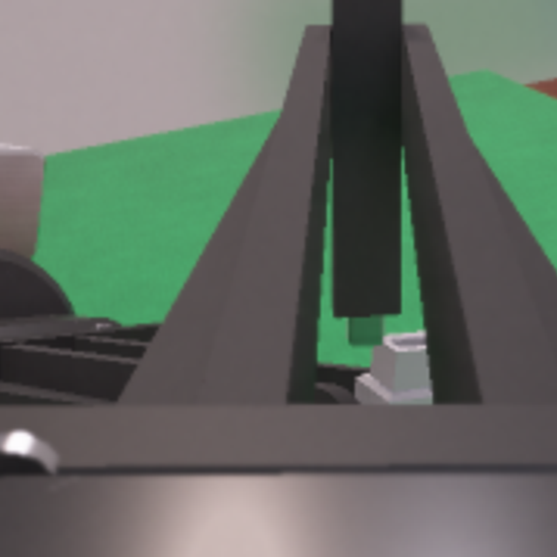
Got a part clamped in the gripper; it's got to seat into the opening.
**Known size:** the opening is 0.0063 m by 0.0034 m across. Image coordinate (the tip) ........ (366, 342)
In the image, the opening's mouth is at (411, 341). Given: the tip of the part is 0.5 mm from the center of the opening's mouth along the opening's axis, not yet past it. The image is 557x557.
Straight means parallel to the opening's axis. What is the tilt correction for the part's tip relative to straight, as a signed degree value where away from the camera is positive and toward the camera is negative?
-8°
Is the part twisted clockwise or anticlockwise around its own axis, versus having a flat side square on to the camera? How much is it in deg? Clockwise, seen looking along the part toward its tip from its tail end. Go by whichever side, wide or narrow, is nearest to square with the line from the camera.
Can't tell exactly from this view: probably between 6° clockwise and 34° anticlockwise. A closer look or another angle would help.
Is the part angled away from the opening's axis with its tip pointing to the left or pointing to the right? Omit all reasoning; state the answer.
right
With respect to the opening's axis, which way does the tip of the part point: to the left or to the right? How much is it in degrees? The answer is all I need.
6° right
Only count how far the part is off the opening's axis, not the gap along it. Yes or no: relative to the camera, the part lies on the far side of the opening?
No
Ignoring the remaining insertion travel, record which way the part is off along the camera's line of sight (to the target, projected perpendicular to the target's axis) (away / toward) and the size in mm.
Toward, 4.8 mm
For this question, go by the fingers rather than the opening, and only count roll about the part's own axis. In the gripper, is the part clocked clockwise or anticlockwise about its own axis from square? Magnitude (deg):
Can't tell exactly from this view: probably between 1° clockwise and 38° anticlockwise. I'd look again from closer, or from another side.
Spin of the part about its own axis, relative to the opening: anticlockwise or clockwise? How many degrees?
Hard to tell from this view: probably between 29° clockwise and 11° anticlockwise. A closer look or another angle would help.
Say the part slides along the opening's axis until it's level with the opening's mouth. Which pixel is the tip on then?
(365, 346)
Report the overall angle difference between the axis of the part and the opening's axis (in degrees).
10
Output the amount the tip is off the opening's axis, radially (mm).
8.4
